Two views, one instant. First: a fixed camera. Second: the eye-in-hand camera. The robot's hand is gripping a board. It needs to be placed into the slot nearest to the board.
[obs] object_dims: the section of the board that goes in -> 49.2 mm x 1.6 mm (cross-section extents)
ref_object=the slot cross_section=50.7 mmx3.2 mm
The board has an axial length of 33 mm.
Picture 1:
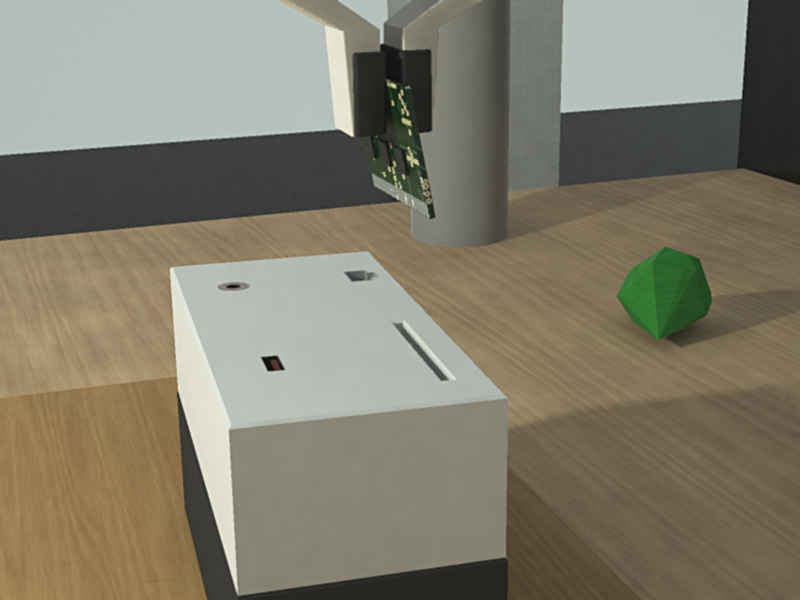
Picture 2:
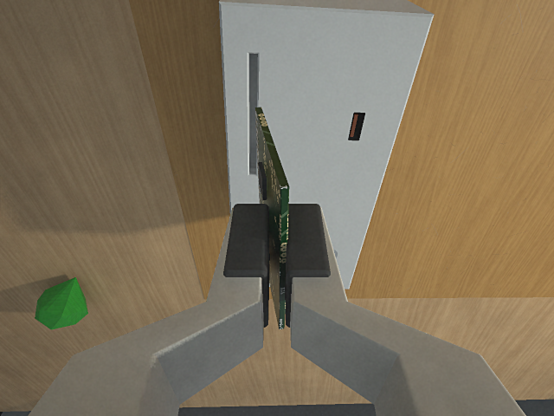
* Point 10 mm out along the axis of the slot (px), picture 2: (251, 133)
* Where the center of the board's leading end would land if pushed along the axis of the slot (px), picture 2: (264, 122)

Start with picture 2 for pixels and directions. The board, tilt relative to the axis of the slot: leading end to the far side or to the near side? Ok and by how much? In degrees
0°
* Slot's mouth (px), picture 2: (252, 122)
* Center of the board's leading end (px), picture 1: (402, 201)
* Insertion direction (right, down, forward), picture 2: [0.00, -0.64, 0.77]

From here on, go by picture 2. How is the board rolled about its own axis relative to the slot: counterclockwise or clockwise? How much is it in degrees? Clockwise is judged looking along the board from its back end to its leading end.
3° counterclockwise

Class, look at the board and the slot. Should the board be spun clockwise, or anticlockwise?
clockwise
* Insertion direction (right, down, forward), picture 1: [0.01, 0.95, 0.30]
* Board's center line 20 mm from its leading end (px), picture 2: (272, 232)
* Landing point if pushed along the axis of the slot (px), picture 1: (404, 350)

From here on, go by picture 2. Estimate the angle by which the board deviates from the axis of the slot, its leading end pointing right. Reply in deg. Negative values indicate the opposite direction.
-11

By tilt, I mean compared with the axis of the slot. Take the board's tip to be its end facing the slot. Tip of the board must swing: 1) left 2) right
2
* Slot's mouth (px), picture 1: (421, 348)
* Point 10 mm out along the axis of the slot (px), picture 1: (421, 314)
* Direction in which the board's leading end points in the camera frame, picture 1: [0.19, 0.93, 0.32]

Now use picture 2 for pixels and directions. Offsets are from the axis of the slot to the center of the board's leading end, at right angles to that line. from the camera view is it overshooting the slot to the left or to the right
to the right

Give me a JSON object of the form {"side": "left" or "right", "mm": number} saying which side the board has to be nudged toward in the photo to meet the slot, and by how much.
{"side": "left", "mm": 4.8}
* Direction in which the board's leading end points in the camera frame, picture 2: [-0.18, -0.65, 0.74]
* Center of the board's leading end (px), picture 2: (261, 185)
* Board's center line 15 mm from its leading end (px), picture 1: (391, 146)
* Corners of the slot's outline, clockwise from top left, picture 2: (248, 53), (257, 54), (256, 175), (249, 175)

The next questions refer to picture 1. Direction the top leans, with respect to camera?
Toward the camera.

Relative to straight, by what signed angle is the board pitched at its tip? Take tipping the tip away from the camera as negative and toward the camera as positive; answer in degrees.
-2°

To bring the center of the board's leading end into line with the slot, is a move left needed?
No

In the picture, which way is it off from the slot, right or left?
left
